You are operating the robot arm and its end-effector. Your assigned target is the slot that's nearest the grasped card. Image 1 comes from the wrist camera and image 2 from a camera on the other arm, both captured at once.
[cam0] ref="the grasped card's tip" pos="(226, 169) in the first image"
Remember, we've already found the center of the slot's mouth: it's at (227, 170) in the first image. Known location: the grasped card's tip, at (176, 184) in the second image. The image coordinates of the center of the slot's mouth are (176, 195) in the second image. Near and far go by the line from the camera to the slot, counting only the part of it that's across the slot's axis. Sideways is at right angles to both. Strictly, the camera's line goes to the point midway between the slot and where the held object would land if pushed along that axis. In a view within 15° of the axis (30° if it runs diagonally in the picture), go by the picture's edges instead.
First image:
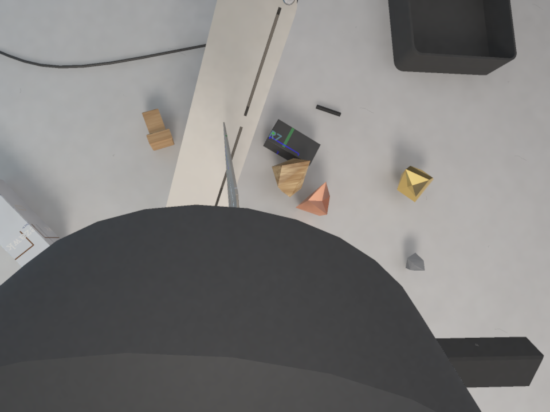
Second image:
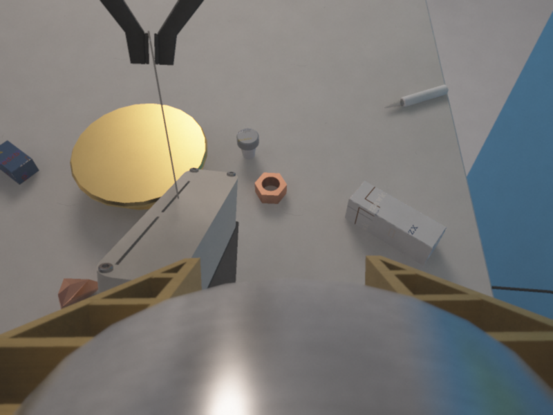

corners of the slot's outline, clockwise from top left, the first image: (239, 127), (242, 128), (216, 208), (214, 207)
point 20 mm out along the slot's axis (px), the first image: (223, 182)
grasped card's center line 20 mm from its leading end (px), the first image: (229, 183)
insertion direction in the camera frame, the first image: [-0.02, -0.45, 0.89]
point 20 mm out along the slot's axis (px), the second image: (176, 163)
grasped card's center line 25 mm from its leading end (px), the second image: (168, 143)
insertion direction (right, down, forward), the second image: [-0.08, 0.92, 0.37]
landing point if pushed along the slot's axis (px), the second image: (176, 197)
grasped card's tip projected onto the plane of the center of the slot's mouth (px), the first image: (228, 164)

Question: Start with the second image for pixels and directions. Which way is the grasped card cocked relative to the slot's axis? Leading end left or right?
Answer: right

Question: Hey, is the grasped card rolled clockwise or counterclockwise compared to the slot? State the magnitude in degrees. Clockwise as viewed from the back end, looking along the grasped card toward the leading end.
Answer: 20° counterclockwise

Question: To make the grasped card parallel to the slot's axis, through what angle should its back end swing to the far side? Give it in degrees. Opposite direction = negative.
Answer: -3

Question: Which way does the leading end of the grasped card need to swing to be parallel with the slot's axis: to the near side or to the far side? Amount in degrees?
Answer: 3° to the far side

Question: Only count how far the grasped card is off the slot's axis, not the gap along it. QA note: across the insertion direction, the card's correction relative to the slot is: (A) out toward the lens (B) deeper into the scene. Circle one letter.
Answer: B
